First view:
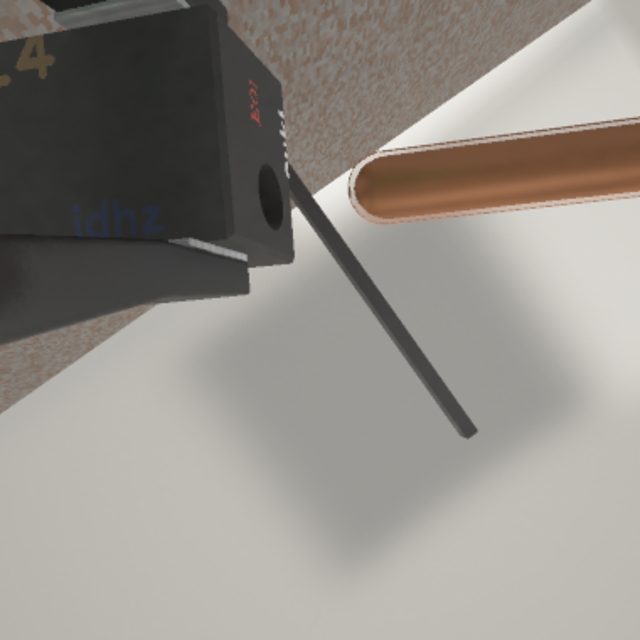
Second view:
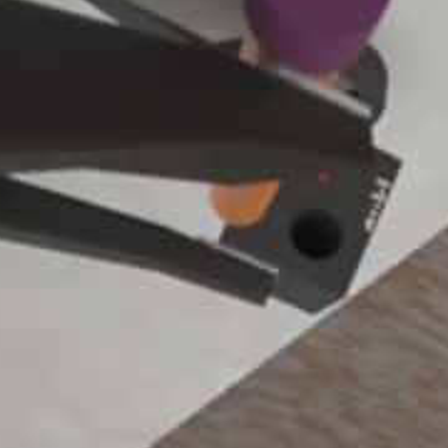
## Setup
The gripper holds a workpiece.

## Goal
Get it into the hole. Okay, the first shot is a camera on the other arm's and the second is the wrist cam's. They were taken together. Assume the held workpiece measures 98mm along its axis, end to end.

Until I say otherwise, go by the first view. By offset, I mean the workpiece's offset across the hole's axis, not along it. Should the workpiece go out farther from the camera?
Yes
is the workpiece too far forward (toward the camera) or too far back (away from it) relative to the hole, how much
too far forward, 15 mm
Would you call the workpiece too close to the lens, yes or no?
Yes
